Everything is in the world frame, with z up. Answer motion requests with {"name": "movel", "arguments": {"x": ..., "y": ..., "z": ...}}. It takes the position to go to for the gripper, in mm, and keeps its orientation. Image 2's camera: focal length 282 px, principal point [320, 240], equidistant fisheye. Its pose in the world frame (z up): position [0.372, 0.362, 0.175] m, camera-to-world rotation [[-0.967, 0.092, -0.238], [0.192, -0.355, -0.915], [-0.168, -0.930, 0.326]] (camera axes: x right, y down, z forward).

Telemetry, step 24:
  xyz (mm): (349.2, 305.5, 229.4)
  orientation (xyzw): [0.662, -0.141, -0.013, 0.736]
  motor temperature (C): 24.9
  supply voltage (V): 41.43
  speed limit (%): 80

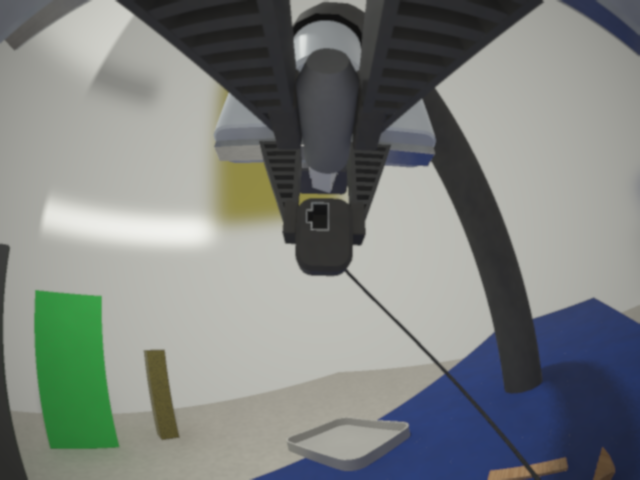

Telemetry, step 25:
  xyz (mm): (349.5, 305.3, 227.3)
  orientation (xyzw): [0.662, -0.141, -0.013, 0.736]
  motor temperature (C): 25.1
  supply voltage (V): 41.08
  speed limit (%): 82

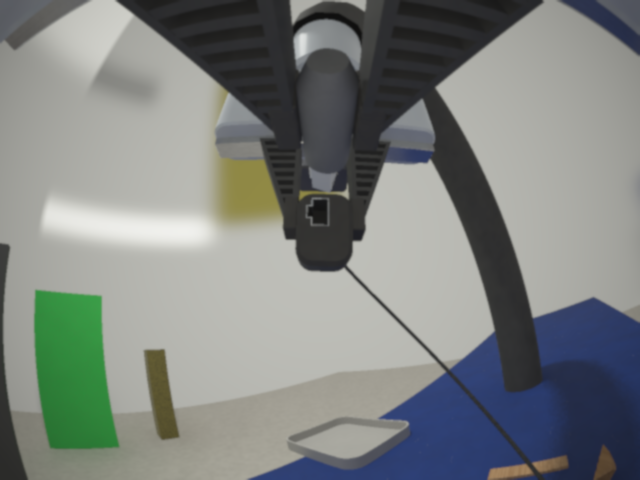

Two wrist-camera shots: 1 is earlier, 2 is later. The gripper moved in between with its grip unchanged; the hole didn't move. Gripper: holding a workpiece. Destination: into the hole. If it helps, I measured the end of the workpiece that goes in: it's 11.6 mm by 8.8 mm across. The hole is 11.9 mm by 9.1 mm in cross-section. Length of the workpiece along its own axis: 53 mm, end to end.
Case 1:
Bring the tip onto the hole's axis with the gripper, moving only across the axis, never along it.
{"name": "movel", "arguments": {"x": 352.2, "y": 304.4, "z": 223.0}}
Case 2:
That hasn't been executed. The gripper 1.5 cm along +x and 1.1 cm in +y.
{"name": "movel", "arguments": {"x": 364.5, "y": 316.3, "z": 227.3}}
